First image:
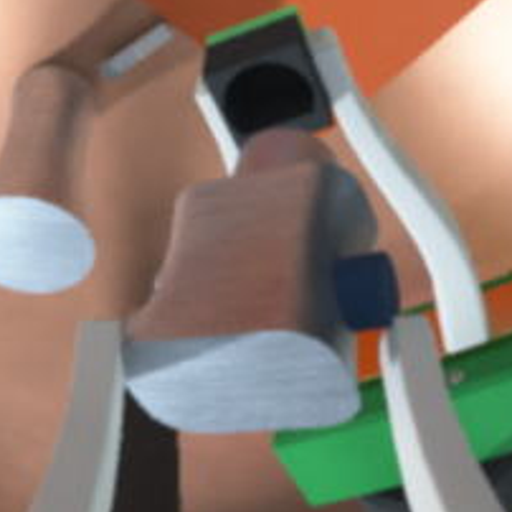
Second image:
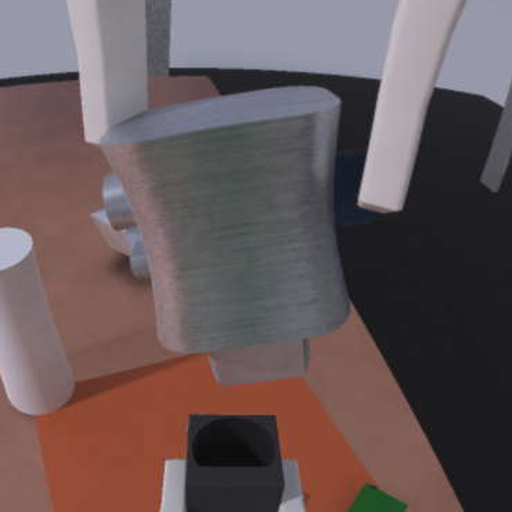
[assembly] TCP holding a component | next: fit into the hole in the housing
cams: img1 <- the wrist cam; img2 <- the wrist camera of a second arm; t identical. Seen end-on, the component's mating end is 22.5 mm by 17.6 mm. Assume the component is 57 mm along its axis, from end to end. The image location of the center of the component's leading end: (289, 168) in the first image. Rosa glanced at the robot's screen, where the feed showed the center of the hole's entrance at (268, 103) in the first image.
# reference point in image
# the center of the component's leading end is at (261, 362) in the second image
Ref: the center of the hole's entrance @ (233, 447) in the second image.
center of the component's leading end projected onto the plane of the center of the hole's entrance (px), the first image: (286, 96)
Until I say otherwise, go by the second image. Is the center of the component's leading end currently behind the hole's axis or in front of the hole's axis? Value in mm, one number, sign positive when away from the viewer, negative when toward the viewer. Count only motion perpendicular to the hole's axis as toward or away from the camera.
0.7
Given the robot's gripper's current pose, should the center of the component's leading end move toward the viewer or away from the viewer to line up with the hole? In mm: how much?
toward, 0.7 mm
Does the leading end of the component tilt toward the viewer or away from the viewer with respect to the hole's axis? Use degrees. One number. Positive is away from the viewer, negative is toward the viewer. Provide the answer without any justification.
3
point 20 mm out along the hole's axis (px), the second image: (237, 397)
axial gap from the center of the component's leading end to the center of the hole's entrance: 31.5 mm
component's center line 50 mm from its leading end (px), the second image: (224, 146)
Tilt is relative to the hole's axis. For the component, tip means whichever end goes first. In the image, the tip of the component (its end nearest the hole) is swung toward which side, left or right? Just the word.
right
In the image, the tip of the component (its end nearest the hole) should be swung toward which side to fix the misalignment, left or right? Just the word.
left
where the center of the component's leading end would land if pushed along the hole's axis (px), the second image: (251, 447)
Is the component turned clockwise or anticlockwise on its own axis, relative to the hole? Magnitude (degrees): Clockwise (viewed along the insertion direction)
clockwise, 1 deg
